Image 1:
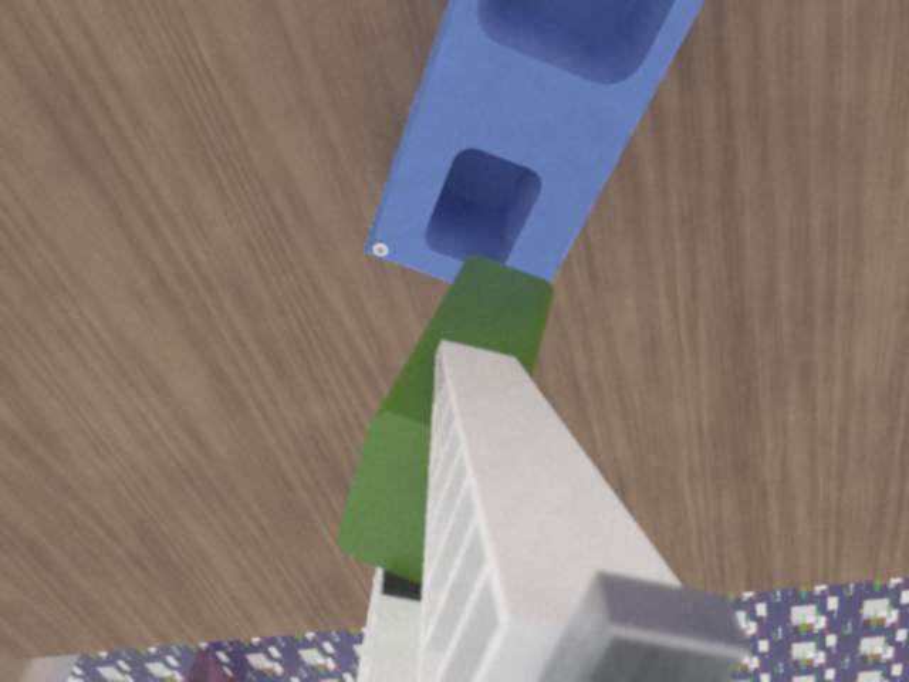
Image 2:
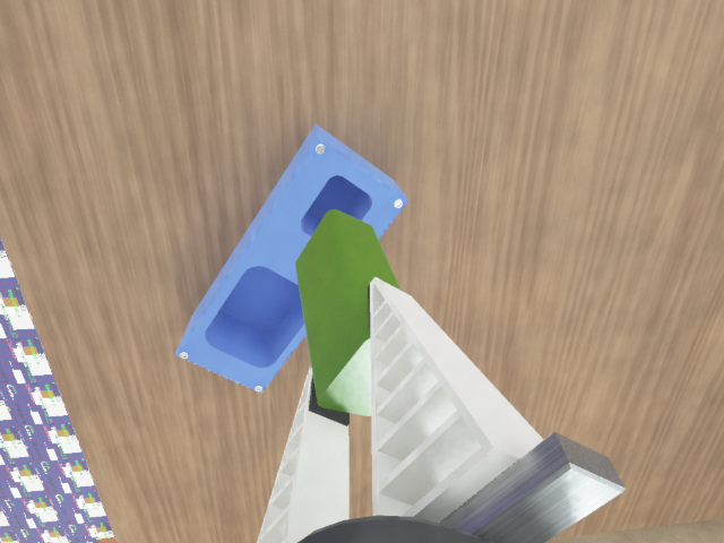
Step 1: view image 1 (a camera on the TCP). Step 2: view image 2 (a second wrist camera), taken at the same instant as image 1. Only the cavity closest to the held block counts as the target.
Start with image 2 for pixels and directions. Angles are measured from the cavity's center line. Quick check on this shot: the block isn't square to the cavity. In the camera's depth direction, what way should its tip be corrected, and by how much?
Away from the camera, 13.0°

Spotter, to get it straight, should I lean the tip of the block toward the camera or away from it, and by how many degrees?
Away from the camera, 13.0°

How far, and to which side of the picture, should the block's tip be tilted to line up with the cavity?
3.7° to the right

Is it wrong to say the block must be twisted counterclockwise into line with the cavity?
Yes

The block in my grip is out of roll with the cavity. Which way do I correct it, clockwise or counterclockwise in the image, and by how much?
Clockwise, by 5.3°.

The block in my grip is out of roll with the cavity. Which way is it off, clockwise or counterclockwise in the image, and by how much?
Counterclockwise, by 5.3°.

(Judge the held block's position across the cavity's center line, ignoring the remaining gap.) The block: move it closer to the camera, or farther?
Farther

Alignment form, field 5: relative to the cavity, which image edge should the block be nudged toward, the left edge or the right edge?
Right edge

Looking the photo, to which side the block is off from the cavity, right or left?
Left
